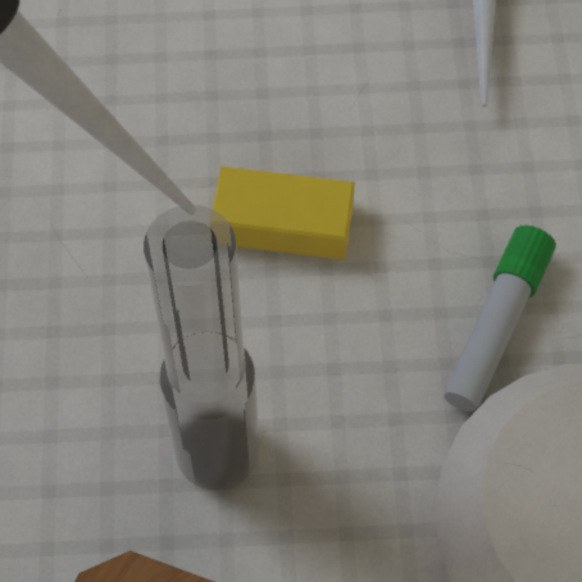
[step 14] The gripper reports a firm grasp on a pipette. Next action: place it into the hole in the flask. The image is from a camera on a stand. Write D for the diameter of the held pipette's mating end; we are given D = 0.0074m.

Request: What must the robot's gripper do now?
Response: Tilt the pipette's back end 31° right and 16° toward the camera, pivoting on its tip. Shift the pipette 1.2 mm left and 2.5 mm toward the camera. Then slide it straight in.

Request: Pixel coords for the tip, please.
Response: [193, 211]

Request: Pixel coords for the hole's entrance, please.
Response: [189, 244]

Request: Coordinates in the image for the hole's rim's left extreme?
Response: [162, 248]

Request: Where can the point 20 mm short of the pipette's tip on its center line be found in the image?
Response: [111, 134]

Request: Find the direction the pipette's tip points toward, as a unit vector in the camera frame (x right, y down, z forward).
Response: [0.56, 0.54, 0.63]

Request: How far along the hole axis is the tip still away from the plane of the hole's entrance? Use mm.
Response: 5.8 mm

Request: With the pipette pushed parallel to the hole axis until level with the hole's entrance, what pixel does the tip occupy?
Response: [195, 229]

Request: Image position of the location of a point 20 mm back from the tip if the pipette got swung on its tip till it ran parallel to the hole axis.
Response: [184, 139]
